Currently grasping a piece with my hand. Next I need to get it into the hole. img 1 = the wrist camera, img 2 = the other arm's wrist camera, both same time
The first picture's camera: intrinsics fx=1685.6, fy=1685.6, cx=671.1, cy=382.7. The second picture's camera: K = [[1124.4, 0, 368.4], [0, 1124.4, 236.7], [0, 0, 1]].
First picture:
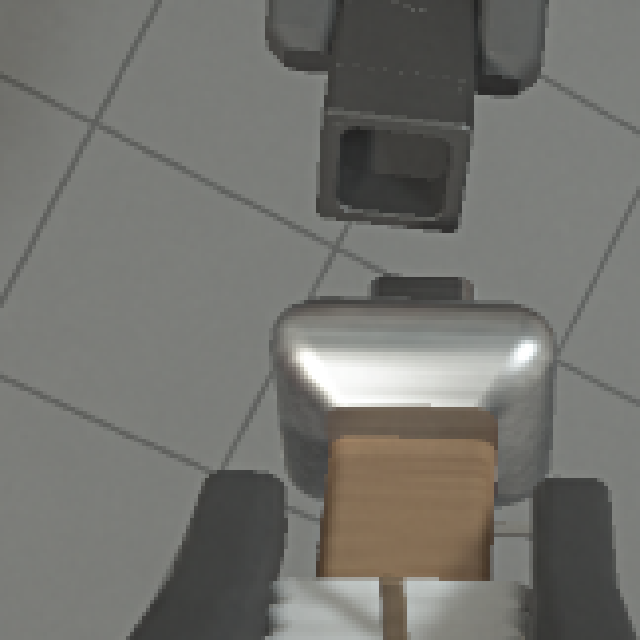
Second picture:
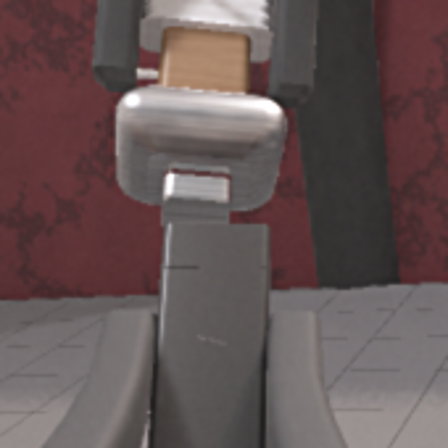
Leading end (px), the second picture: (195, 216)
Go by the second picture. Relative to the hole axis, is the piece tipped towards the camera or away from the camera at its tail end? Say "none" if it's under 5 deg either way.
none
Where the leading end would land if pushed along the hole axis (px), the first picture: (429, 239)
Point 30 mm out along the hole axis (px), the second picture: (227, 89)
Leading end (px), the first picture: (423, 311)
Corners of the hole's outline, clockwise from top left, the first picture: (341, 127), (452, 140), (441, 221), (335, 208)
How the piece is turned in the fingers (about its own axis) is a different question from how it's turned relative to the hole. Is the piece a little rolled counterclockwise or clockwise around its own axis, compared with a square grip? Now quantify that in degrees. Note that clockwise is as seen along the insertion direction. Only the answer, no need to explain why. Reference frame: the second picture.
0 deg
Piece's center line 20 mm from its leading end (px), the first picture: (412, 461)
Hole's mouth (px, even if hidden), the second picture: (219, 248)
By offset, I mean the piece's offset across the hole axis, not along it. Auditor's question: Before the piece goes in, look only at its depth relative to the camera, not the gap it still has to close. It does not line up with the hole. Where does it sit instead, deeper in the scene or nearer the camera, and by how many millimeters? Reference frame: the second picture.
Deeper in the scene, 8.7 mm
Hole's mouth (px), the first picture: (392, 175)
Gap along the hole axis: 10.8 mm
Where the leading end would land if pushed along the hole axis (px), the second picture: (191, 275)
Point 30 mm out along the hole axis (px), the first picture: (371, 392)
